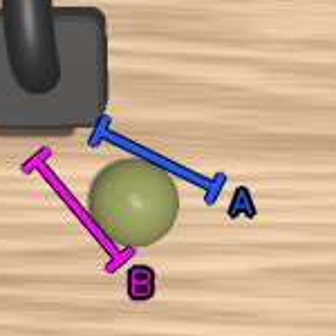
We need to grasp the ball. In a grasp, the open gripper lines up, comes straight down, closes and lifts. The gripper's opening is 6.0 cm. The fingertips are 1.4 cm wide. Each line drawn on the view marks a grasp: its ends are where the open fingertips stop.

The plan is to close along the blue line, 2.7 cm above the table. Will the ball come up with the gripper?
No
